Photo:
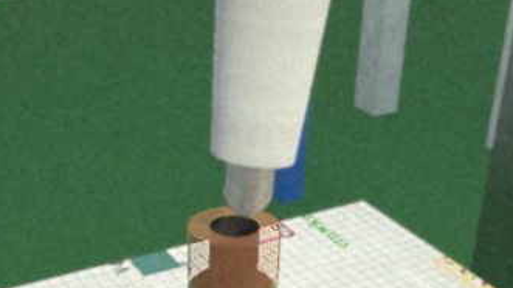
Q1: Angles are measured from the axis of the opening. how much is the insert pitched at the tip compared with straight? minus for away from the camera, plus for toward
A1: -4°

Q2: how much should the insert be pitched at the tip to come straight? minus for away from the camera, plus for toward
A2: +4°

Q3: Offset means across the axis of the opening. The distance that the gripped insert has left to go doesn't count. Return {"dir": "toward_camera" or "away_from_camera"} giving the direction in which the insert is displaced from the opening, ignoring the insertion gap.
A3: {"dir": "toward_camera"}

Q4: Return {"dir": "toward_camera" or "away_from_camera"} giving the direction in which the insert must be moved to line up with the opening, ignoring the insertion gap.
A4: {"dir": "away_from_camera"}

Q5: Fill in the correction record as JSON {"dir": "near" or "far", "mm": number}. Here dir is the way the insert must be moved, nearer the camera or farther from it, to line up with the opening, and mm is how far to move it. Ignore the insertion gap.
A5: {"dir": "far", "mm": 4}

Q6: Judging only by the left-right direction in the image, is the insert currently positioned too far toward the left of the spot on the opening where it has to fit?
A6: No

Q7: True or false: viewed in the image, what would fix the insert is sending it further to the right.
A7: False

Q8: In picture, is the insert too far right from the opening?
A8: Yes

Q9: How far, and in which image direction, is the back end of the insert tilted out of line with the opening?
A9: 4° to the right

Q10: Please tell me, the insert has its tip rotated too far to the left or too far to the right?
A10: Too far to the left.
